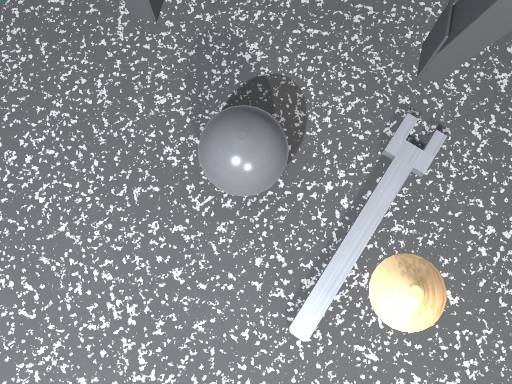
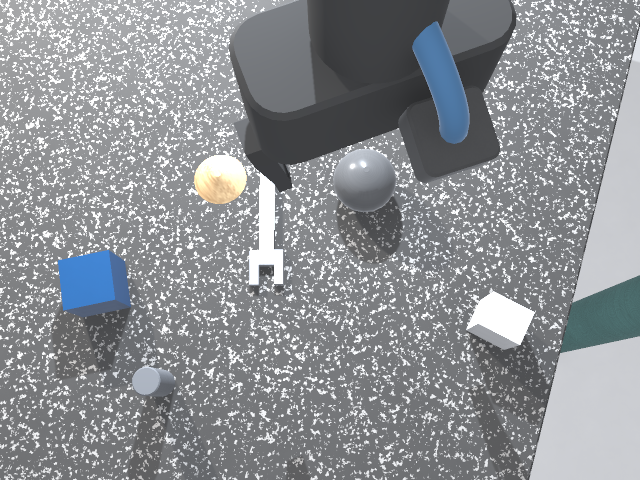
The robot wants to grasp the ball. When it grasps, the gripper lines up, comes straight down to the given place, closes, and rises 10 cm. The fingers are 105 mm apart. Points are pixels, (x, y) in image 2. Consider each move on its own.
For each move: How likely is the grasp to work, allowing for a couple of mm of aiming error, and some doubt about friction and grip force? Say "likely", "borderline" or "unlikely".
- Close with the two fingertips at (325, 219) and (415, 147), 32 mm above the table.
likely
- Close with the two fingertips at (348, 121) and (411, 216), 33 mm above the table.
likely
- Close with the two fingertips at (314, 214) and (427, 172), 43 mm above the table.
unlikely
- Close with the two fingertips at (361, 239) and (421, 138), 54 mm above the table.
unlikely
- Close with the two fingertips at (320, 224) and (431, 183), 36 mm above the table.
unlikely
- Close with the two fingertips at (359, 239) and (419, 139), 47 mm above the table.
unlikely
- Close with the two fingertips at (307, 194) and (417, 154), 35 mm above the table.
likely
